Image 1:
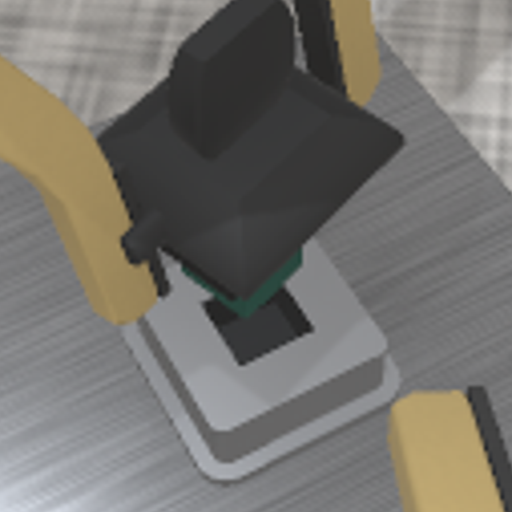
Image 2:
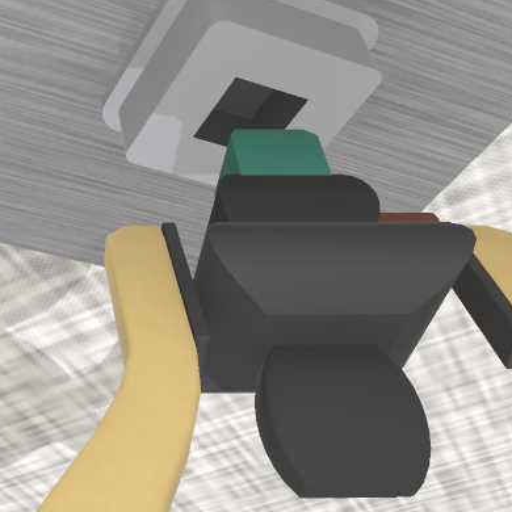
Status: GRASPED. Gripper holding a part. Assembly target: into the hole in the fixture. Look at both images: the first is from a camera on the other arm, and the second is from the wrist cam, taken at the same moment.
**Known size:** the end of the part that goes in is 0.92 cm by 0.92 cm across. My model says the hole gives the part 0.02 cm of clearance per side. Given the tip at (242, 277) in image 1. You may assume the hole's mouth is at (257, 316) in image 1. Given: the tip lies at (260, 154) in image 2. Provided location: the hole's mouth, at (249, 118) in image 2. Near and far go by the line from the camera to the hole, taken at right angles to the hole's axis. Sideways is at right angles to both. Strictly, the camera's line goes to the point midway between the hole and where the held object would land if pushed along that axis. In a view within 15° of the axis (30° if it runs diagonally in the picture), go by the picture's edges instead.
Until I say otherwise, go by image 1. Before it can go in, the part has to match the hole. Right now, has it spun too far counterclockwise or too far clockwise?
counterclockwise
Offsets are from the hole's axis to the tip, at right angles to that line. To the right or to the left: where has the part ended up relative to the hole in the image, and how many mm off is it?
To the left, 1.4 mm
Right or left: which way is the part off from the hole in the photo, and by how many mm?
Left, 1.4 mm
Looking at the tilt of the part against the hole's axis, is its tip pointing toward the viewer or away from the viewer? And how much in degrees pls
Away, 1 deg
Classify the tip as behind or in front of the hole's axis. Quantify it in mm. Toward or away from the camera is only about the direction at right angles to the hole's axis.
Behind, 0.4 mm
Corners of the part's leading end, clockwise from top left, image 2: (233, 129), (302, 129), (286, 177), (220, 177)
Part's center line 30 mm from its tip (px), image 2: (332, 395)
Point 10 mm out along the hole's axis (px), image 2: (269, 179)
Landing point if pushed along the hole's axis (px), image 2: (246, 110)
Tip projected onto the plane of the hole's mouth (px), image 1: (245, 314)
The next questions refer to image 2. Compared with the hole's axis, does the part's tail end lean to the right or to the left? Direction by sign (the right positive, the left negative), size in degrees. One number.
-1
